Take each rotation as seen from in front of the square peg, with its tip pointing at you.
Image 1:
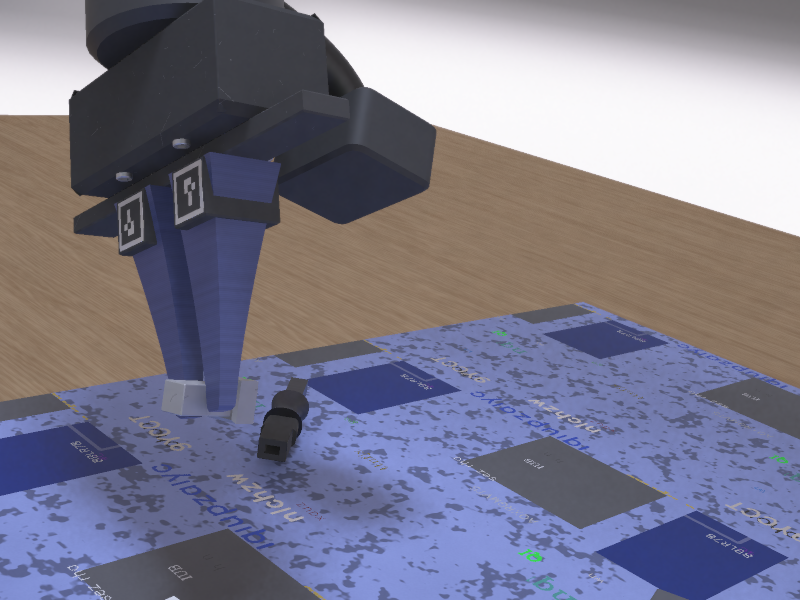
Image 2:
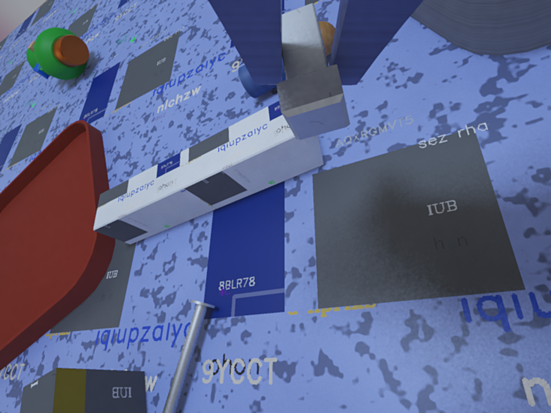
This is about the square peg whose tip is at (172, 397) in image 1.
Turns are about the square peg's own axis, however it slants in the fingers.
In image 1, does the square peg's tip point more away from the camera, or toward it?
toward

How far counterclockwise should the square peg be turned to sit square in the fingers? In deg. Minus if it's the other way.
16

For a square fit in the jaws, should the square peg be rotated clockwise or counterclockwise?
counterclockwise
